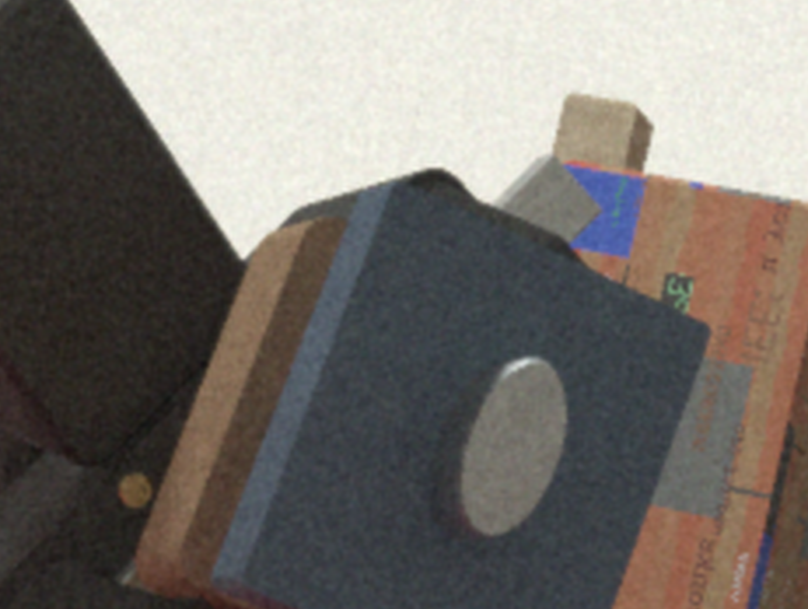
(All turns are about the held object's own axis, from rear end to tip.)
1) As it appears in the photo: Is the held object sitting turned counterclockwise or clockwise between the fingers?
Counterclockwise
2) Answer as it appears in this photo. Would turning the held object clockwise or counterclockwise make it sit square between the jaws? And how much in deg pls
24° clockwise
